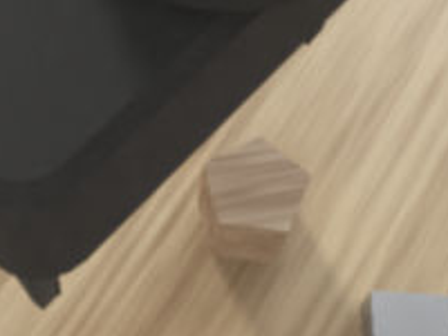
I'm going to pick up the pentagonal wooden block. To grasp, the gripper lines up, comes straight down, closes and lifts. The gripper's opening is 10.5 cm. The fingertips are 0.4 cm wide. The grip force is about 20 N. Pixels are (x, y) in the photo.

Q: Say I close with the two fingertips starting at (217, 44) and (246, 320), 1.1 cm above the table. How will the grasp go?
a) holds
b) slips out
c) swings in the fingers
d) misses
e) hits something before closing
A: a
